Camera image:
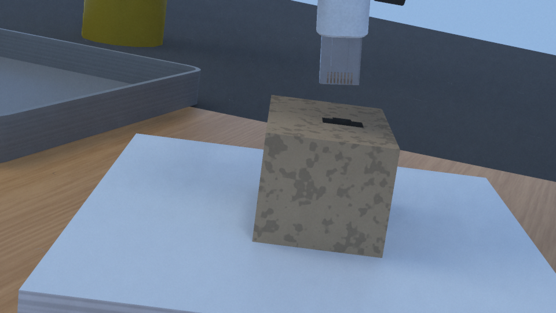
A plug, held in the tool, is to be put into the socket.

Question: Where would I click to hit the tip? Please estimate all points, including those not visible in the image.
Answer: (338, 81)
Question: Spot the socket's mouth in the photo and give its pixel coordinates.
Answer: (342, 122)
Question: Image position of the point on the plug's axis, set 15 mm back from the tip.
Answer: (341, 32)
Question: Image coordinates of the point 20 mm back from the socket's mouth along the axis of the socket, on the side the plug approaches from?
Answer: (352, 57)
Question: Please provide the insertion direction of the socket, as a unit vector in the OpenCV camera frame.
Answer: [-0.12, 0.96, 0.26]
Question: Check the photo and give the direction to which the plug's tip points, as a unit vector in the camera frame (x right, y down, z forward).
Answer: [-0.03, 0.92, 0.40]
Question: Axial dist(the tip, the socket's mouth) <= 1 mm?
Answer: no
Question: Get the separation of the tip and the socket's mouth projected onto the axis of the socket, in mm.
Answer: 12 mm
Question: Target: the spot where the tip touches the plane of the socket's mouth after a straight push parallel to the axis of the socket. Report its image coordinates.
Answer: (333, 122)
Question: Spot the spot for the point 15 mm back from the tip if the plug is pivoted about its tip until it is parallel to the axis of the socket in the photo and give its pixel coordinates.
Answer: (346, 31)
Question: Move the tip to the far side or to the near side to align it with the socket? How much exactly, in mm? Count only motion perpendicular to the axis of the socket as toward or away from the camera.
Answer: far side, 2 mm
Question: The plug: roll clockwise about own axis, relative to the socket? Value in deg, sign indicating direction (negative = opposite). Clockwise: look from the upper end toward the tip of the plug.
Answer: 0
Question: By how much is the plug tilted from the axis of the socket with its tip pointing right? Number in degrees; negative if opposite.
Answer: 4
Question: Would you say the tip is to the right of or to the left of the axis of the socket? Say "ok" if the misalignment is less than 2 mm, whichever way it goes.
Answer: left
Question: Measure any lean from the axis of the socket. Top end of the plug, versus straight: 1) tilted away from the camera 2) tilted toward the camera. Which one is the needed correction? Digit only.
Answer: 1
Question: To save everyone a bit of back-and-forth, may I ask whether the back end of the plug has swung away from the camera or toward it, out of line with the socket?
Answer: Toward
